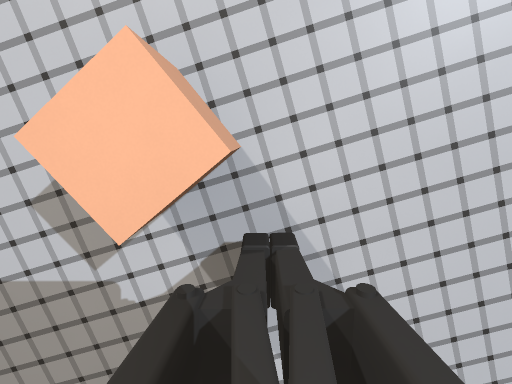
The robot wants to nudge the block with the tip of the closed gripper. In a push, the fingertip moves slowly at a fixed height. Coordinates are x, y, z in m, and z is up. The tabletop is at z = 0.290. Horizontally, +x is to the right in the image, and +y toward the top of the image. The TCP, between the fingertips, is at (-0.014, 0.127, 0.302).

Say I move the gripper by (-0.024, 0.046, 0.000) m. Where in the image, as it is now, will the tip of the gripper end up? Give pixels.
(208, 151)

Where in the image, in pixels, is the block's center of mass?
(152, 142)

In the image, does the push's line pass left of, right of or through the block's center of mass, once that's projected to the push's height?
Right of it

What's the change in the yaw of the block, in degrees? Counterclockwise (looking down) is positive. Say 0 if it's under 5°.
13

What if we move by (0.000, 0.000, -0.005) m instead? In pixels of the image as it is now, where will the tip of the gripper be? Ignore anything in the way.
(268, 256)
